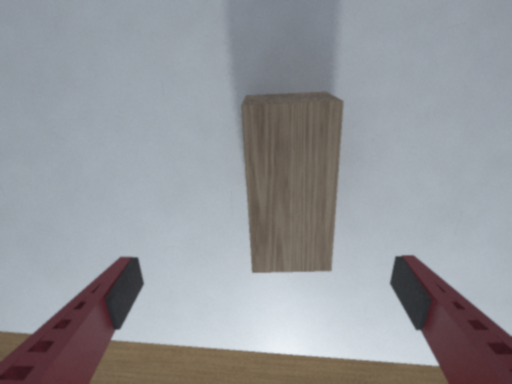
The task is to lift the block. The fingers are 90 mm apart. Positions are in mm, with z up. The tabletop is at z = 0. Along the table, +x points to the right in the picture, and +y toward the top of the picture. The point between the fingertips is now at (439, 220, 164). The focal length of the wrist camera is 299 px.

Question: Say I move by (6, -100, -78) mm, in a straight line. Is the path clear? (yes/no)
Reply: yes

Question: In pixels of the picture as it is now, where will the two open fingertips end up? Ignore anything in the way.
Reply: (209, 311) and (332, 311)

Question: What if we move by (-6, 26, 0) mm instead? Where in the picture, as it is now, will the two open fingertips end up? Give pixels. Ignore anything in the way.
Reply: (110, 207) and (386, 204)

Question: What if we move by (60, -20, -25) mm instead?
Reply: (296, 272) and (494, 271)
